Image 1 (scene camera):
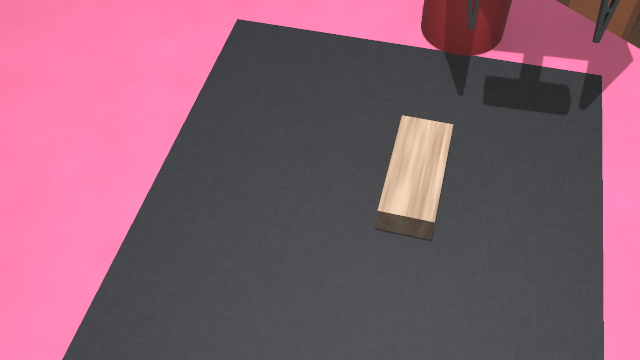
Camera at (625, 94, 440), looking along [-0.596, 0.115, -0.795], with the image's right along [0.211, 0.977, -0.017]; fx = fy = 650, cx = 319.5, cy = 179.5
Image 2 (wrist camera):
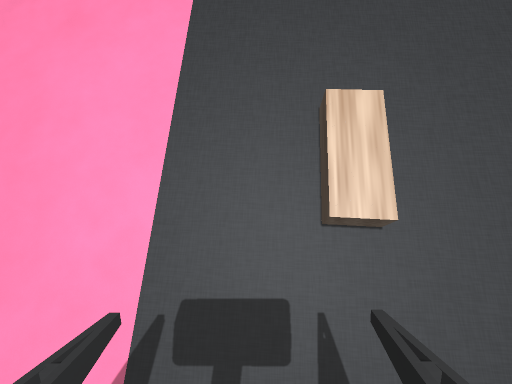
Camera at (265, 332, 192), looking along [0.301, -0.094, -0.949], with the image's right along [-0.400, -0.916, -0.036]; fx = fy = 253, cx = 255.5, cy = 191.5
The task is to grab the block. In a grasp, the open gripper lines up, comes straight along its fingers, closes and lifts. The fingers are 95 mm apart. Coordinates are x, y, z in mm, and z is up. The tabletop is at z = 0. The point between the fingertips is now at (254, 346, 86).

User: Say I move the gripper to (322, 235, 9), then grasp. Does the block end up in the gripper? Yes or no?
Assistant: Yes

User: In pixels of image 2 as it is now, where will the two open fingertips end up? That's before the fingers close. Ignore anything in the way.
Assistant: (287, 155) and (409, 151)

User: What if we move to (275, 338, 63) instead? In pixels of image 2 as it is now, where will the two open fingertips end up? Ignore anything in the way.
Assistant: (151, 261) and (342, 257)
